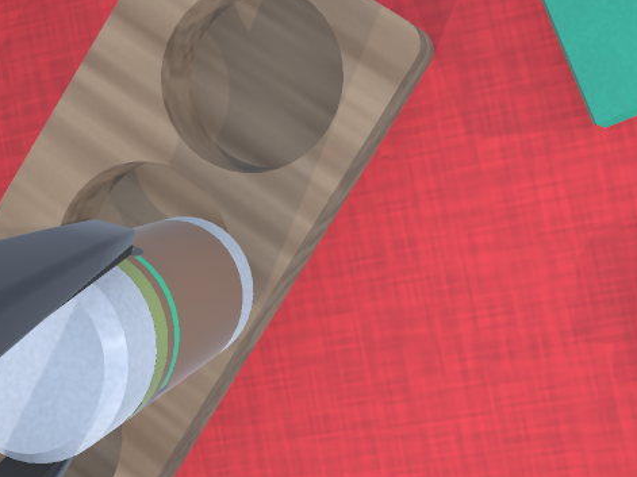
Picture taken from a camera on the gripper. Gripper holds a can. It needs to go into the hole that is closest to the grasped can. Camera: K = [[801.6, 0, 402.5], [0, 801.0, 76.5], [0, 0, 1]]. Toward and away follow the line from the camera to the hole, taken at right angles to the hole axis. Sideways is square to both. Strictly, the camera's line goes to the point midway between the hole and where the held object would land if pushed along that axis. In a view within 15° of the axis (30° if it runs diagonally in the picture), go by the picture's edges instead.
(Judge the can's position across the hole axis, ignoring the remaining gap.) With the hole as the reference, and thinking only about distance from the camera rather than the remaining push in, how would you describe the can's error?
Closer to the camera than the target
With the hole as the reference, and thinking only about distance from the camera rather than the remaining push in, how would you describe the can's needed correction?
Further from the camera
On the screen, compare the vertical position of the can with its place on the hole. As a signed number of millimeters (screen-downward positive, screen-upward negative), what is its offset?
+8 mm
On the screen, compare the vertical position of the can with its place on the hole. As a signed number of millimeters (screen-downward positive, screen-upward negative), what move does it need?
-8 mm
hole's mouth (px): (141, 256)
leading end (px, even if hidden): (190, 286)
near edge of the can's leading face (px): (242, 265)
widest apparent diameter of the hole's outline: 191 px
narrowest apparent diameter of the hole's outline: 173 px
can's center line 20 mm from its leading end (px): (133, 313)
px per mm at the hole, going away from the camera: 5.0
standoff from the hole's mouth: 1 mm
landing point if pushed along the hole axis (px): (193, 284)
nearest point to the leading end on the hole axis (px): (137, 257)
